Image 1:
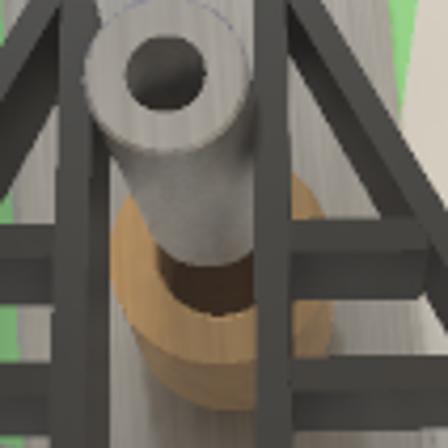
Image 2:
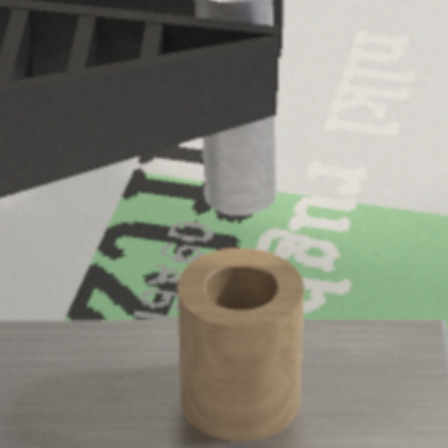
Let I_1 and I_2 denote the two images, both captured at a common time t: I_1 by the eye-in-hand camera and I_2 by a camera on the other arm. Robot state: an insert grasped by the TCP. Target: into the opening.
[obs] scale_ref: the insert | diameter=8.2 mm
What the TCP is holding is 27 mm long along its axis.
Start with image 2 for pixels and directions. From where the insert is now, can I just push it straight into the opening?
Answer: Yes. It's lined up and straight, so push it straight in.
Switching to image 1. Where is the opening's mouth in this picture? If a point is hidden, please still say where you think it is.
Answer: [220, 253]
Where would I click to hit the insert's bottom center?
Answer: [209, 201]
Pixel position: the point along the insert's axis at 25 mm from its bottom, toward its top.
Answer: [170, 86]
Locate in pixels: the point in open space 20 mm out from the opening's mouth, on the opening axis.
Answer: [201, 171]
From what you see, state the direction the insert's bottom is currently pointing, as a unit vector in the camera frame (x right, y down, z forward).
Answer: [0.03, 0.25, 0.97]
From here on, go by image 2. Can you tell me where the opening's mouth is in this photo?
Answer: [240, 286]
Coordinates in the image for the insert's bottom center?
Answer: [240, 194]
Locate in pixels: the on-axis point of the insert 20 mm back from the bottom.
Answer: [235, 40]
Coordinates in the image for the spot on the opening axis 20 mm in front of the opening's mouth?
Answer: [241, 146]
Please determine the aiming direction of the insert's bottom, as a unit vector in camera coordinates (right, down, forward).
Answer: [0.02, 0.75, 0.66]
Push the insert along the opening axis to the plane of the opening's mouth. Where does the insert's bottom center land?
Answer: [240, 286]
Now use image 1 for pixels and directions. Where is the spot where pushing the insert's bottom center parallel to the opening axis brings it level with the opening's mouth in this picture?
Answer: [221, 254]
